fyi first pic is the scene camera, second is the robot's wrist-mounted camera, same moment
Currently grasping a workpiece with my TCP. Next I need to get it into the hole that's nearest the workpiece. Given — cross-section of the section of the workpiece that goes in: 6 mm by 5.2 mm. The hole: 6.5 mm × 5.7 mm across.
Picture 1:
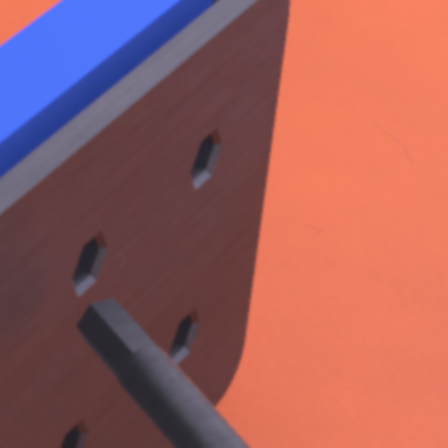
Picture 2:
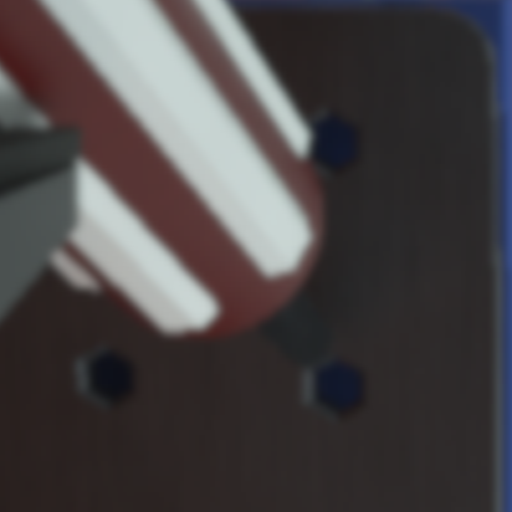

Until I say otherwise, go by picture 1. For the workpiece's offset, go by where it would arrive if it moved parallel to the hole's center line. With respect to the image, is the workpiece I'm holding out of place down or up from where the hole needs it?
down
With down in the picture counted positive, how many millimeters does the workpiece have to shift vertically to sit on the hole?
-5 mm
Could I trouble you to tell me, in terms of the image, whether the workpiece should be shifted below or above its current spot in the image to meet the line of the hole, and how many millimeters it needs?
Above, 5 mm
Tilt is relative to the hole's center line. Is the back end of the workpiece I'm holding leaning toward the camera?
Yes.
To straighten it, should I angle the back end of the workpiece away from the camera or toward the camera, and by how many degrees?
Away from the camera, 24 degrees
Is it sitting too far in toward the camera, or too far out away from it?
Too far in toward the camera
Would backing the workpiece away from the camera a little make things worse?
No
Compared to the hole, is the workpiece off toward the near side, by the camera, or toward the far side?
Toward the near side, 4 mm.
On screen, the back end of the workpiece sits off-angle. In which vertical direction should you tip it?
Up
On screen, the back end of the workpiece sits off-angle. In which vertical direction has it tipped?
Down
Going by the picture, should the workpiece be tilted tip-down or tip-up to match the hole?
tip-down
